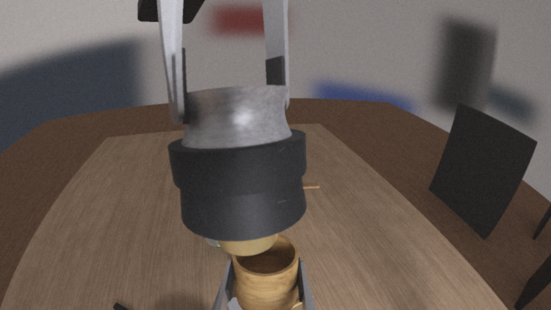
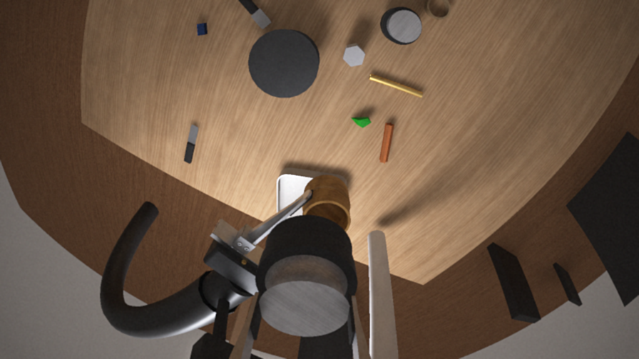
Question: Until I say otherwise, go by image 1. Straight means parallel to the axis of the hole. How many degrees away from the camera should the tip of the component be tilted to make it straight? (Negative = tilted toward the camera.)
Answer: 4°
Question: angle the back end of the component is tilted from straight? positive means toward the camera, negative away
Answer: -4°
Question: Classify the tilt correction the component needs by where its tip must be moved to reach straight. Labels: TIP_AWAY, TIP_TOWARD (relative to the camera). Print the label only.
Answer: TIP_AWAY
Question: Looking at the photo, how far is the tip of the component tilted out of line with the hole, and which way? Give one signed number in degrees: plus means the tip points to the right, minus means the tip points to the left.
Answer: 3°
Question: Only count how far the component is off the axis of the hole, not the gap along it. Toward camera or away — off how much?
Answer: 8 mm toward the camera.
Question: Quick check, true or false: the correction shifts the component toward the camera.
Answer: False
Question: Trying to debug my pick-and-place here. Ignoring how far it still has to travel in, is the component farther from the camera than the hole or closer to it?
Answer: Closer
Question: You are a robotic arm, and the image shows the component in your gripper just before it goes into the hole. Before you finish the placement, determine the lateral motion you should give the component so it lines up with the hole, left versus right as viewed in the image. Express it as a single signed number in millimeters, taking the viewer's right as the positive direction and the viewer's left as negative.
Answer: +9 mm
